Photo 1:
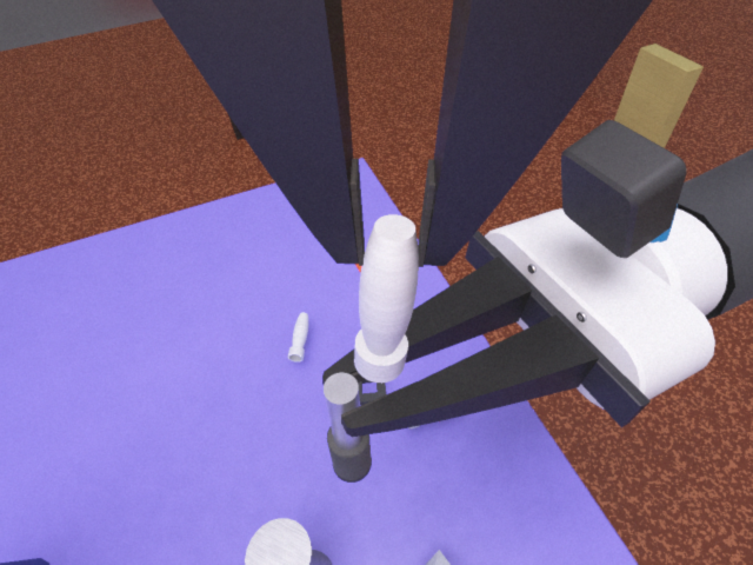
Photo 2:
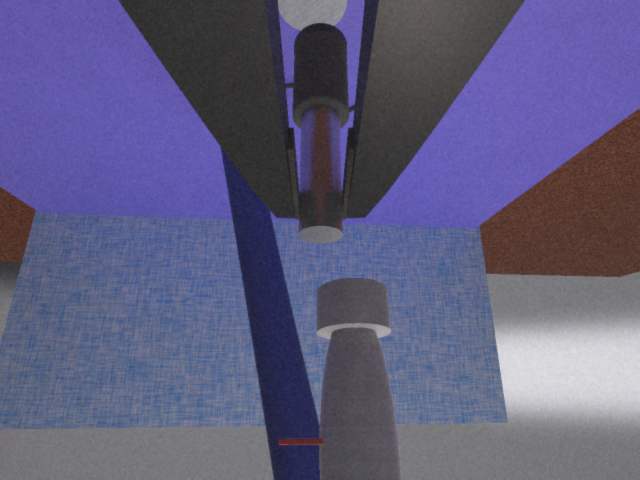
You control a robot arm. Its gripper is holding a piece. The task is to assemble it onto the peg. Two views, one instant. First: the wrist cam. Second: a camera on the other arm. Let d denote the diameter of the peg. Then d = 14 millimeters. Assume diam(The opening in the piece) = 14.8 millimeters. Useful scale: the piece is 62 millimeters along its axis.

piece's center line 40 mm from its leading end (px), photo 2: (360, 469)
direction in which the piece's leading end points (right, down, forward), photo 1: [-0.06, 0.69, 0.72]
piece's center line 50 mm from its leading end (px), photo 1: (391, 261)
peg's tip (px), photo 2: (320, 235)
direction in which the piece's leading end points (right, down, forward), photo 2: [-0.01, -0.89, 0.45]
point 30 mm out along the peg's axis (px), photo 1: (334, 345)
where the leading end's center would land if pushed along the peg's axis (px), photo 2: (349, 216)
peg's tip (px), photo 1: (340, 388)
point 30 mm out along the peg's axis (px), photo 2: (320, 332)
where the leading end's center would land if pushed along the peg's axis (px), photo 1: (380, 389)
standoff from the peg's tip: 2.1 cm

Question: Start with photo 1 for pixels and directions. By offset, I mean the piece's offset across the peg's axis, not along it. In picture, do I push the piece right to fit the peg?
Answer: No

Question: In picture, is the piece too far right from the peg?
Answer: Yes

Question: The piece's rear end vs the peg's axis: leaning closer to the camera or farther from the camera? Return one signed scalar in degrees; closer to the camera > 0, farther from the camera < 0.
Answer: -1.3
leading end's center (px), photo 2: (351, 290)

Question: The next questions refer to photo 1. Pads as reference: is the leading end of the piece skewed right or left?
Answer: left

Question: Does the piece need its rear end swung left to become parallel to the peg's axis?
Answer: yes

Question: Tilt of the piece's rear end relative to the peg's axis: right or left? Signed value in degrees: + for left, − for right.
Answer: -4.5

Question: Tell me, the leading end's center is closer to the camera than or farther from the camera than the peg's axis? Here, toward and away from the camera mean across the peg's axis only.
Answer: closer

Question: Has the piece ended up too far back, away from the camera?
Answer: No
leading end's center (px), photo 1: (379, 361)
